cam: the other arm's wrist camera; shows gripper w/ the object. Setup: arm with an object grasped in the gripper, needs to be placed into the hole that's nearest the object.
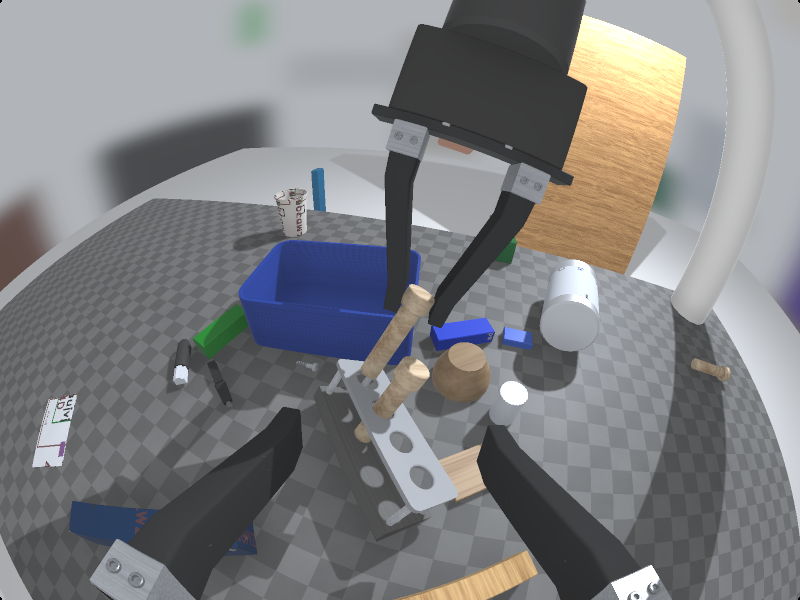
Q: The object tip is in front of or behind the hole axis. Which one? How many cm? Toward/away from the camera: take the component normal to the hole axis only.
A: 0.42 cm behind
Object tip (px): (369, 372)
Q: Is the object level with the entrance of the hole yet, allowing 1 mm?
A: No
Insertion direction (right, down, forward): [-0.51, 0.79, 0.33]
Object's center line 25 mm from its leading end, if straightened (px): (387, 345)
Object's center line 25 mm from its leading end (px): (387, 345)
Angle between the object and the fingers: 14°
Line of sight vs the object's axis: 57°
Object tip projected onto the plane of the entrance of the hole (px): (367, 375)
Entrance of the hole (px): (368, 380)
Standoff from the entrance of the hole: 0.32 cm
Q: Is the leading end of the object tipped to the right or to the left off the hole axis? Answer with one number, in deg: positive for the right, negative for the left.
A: 0
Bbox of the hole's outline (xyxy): [357, 371, 378, 388]
